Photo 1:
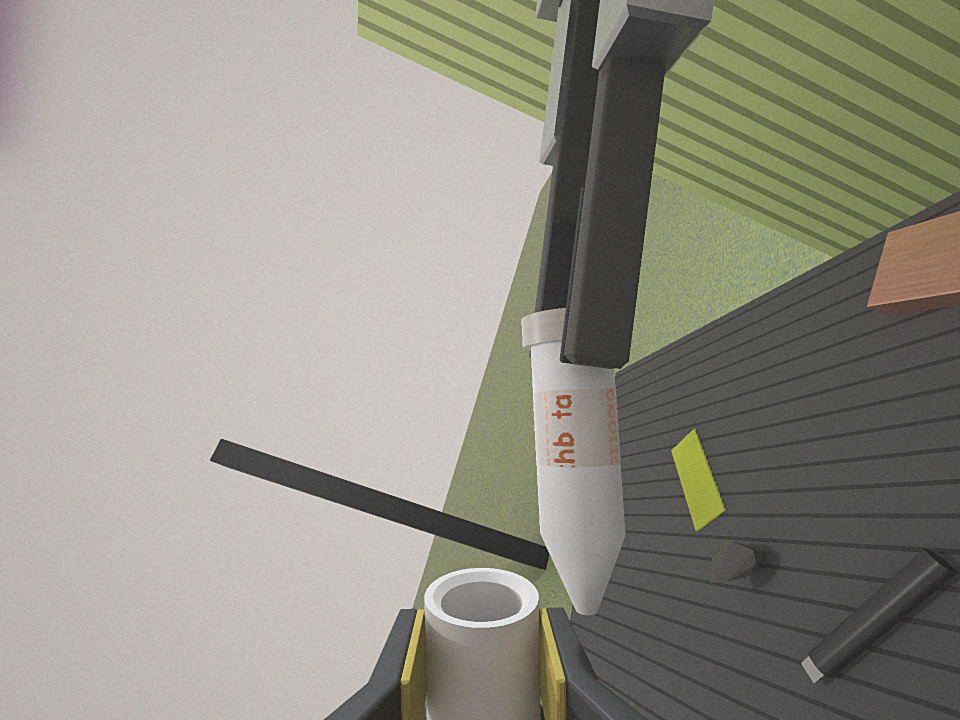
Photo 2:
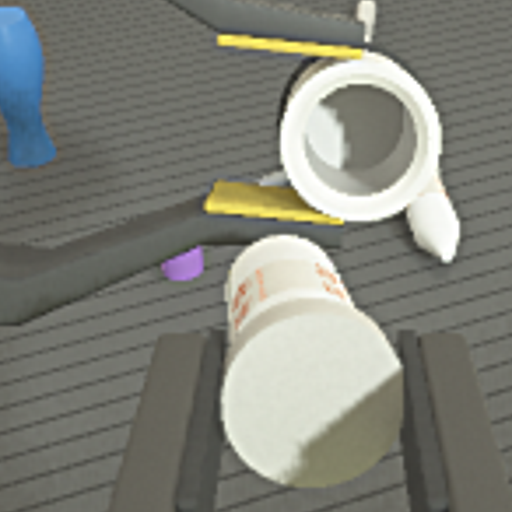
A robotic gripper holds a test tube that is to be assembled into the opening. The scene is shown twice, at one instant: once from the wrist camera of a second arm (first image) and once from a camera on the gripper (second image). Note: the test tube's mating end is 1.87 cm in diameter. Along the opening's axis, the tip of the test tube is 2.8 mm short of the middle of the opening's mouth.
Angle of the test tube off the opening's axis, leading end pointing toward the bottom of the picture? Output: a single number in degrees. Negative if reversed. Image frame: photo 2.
1
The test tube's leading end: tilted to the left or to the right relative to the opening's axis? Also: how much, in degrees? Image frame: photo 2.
Left, 6°
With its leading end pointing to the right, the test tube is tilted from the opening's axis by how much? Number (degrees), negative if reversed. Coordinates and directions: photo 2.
-6
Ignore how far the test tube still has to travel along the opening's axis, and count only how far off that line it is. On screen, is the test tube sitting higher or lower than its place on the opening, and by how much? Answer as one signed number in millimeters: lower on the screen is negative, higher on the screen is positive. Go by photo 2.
-22 mm
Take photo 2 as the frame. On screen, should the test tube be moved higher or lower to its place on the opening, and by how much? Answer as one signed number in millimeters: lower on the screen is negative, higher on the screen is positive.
+22 mm
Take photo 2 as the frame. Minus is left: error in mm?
-15 mm
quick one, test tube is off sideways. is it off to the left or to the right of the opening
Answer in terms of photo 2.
to the left
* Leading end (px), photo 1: [586, 610]
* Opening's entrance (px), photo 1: [481, 594]
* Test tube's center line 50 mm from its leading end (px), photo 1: [573, 385]
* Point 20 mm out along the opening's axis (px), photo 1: [479, 514]
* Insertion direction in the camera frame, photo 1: [0.02, 1.00, 0.01]
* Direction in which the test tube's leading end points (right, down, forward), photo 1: [0.04, 0.99, -0.10]
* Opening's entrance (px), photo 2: [360, 142]
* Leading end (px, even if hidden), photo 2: [275, 265]
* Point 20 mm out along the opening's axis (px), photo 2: [366, 161]
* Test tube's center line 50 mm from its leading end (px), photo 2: [302, 357]
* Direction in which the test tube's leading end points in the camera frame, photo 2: [-0.11, -0.26, 0.96]
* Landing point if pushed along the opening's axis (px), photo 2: [276, 261]
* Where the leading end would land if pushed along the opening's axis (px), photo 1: [586, 623]
